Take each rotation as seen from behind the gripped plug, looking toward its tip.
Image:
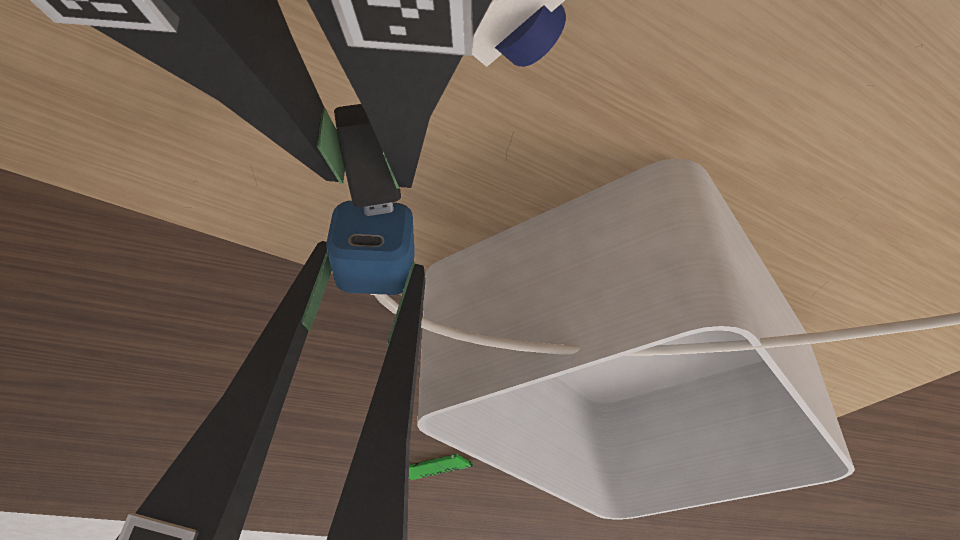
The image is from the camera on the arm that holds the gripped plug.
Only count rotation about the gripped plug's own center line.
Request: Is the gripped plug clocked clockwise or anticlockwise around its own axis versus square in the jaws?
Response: Anticlockwise
